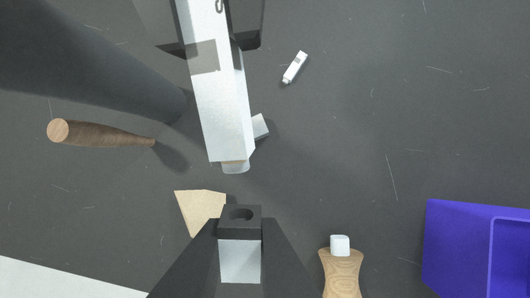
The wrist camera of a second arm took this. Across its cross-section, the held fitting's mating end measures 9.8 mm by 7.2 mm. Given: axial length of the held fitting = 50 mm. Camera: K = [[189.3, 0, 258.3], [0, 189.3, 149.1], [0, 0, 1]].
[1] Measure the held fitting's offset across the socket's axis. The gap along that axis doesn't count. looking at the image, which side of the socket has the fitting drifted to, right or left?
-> left
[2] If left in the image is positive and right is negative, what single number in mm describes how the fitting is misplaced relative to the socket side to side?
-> +1 mm
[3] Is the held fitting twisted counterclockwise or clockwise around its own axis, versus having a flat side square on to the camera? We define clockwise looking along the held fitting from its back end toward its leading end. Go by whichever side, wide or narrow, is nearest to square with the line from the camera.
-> clockwise
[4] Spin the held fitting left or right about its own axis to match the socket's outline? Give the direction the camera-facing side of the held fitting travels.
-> right
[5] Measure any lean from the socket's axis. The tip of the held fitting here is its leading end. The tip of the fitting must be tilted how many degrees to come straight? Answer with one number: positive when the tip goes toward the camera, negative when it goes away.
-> -4°
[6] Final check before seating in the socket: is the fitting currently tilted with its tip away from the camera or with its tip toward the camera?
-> It is tilted with its tip 4° toward the camera.
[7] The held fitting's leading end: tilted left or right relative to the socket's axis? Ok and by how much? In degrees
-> right, 8°
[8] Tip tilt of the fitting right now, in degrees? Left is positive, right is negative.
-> -8°
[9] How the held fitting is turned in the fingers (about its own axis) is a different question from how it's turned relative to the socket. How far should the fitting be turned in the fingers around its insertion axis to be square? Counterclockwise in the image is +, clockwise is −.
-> 9°
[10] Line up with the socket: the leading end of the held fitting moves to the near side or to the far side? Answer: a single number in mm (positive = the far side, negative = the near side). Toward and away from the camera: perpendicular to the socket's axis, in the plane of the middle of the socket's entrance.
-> 9
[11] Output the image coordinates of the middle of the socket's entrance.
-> [240, 214]
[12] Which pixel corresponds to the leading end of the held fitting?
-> [236, 169]
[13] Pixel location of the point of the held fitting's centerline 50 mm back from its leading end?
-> [207, 4]
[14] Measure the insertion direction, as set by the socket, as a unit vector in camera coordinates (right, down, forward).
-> [-0.01, 0.94, 0.35]
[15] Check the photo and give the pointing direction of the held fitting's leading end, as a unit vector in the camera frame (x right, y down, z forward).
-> [0.13, 0.95, 0.29]
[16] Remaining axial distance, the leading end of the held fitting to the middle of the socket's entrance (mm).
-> 27 mm
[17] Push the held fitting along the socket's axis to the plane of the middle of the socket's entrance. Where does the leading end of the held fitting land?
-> [238, 229]
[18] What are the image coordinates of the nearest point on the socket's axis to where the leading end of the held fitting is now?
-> [239, 159]
